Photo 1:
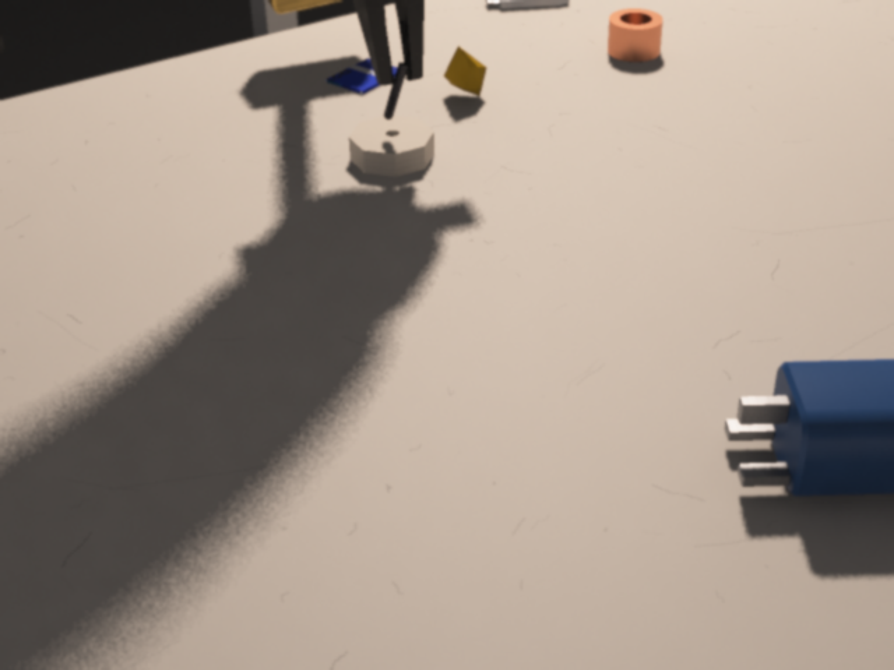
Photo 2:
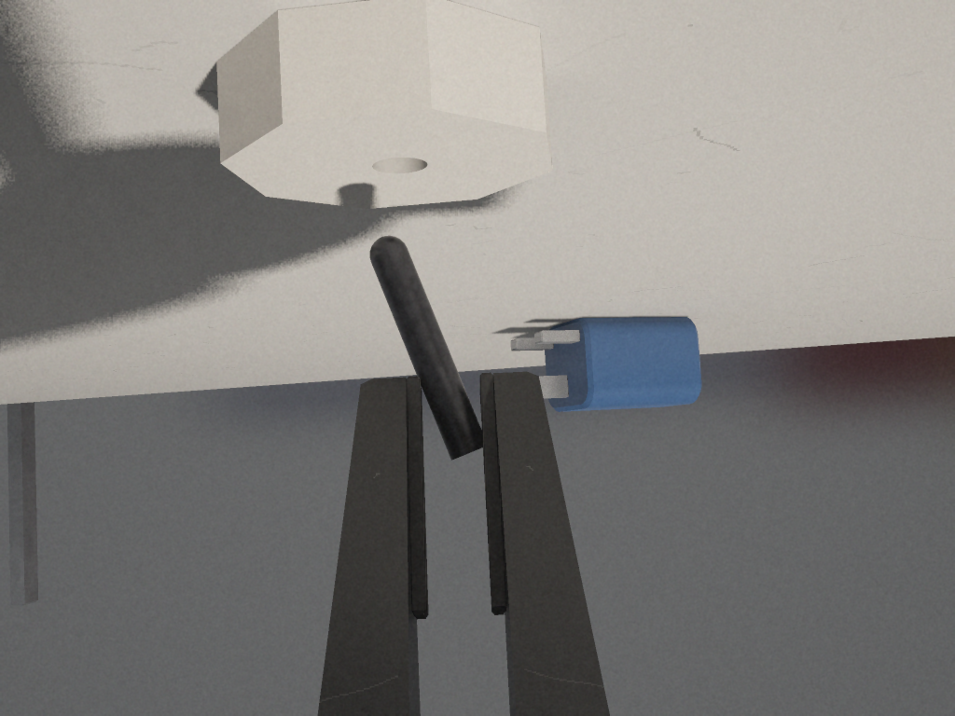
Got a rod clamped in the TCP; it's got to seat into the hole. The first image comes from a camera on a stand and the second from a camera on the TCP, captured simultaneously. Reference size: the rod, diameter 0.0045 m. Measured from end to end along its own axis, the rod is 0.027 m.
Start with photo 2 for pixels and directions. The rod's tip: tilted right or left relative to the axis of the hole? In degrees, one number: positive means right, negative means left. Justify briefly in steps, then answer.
Tip at (382, 237)
20 mm back along its center line: (447, 399)
If it were straight, that would be at (390, 412)
The difference has a component of 57.5 px right
At about 8.87 px/mm, that's 57.5 / 8.87 = 6.5 mm
Its rear end leans asin(6.5 / 20) = 19° that way, so its tip points left
Answer: -19
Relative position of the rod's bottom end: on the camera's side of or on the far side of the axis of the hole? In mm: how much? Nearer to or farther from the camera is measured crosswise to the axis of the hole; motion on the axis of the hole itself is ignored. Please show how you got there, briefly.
Photo 2: tip at (382, 237), hole at (399, 165)
Photo 1: tip at (387, 119), hole at (392, 133)
Let g be the gap along the axis, d the offset away from photo 2's camera, and s the offset to the right in photo 2
s ≈ -2.5 mm
In photo 2 it looks 8.0 mm out along the axis: 0.96 g + 0.28 d = 8.0
In photo 1 it looks 6.2 mm out along the axis: 0.89 g - 0.44 d + 0.11 s = 6.2
Solving: g = 7.9 mm, d = 1.3 mm
Answer: Far side, 1.3 mm
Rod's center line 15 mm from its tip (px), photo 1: (396, 88)
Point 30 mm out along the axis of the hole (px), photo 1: (389, 71)
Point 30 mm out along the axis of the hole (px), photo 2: (413, 428)
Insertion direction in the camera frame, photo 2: [-0.06, -0.99, 0.08]
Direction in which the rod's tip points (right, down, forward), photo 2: [-0.38, -0.92, 0.07]
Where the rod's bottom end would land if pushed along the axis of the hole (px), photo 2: (378, 169)
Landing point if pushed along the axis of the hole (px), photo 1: (388, 135)
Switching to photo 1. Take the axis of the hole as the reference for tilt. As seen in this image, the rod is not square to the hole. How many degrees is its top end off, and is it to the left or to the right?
18 degrees, to the right
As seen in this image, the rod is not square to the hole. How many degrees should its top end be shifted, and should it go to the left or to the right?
18 degrees, to the left
